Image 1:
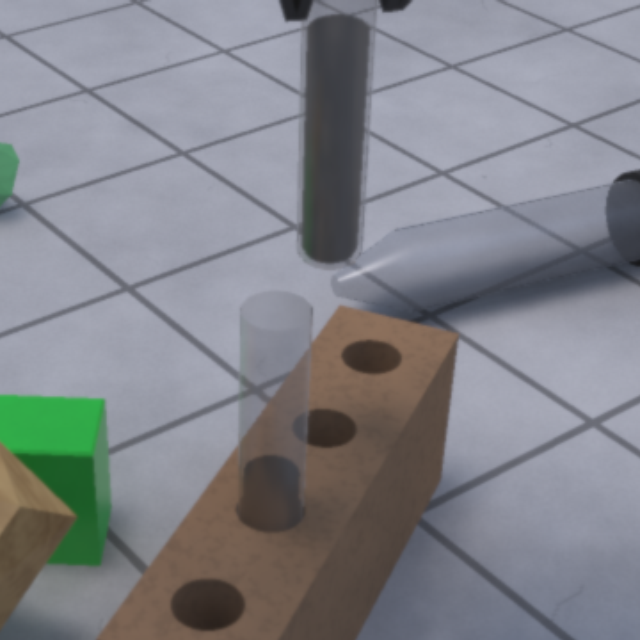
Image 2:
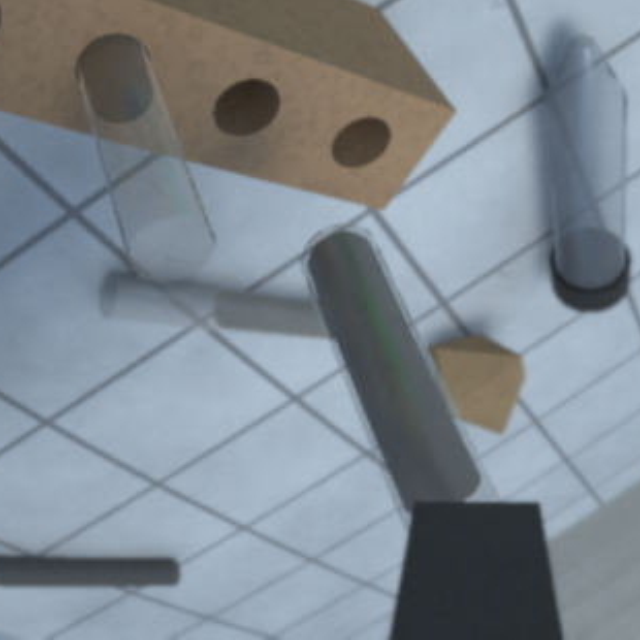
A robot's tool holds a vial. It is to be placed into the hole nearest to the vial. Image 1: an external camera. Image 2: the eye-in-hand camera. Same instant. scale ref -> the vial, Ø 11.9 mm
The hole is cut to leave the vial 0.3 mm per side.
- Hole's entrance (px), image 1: (324, 427)
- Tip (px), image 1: (329, 252)
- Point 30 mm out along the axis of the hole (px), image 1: (332, 297)
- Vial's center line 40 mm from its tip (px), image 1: (337, 50)
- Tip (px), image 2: (337, 250)
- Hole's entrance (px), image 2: (246, 108)
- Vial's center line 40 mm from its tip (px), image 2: (431, 468)
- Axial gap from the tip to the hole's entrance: 38 mm
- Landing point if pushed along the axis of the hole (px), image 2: (260, 103)
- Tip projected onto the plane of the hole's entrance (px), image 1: (319, 420)
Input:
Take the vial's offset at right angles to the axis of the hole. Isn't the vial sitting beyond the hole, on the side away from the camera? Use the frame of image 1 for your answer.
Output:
Yes
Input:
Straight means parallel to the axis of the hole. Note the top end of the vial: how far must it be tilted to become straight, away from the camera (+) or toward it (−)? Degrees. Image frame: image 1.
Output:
5°
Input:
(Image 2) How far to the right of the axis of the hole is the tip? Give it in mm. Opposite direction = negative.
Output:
3
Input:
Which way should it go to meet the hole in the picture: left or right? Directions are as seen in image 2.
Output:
Left
